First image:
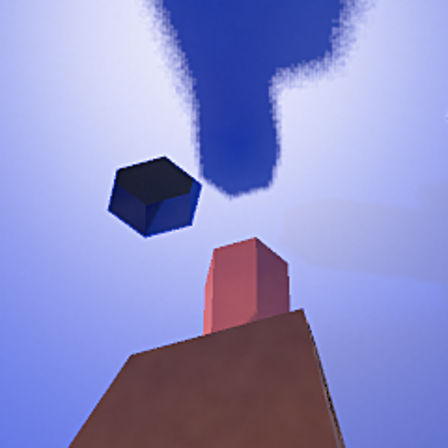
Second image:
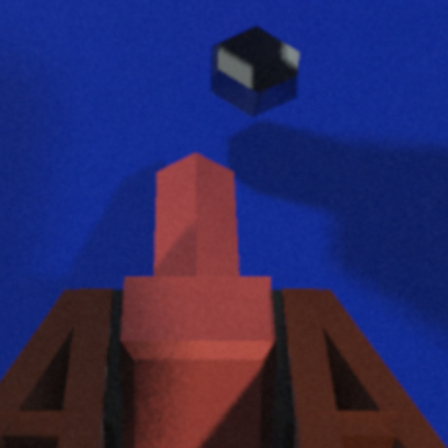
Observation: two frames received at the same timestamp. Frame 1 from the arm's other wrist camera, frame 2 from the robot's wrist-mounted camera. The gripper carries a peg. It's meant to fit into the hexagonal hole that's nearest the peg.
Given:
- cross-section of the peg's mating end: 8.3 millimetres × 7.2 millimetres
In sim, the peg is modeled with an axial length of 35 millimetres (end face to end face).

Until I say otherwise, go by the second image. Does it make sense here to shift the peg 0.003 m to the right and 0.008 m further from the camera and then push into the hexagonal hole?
Not yet. That move goes the wrong way. Swing the peg's back end 8° to the left, pivoting on its tip. Move the peg 0.003 m to the right and 0.008 m nearer to the camera. Then guide it straight in.
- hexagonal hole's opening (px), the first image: (154,197)
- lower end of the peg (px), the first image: (246,274)
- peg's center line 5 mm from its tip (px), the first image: (246,301)
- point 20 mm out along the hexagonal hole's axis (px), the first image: (154,322)
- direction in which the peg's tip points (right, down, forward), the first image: [0.00, -0.55, 0.84]
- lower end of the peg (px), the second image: (195,191)
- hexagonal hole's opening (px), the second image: (254,72)
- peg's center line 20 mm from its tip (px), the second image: (196,305)
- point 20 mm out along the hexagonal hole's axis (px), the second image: (231,167)
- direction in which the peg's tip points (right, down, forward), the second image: [0.00, -0.55, 0.84]
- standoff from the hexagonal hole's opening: 0.011 m
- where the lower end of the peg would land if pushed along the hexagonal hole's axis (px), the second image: (209,141)
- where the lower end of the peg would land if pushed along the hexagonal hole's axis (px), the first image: (242,211)
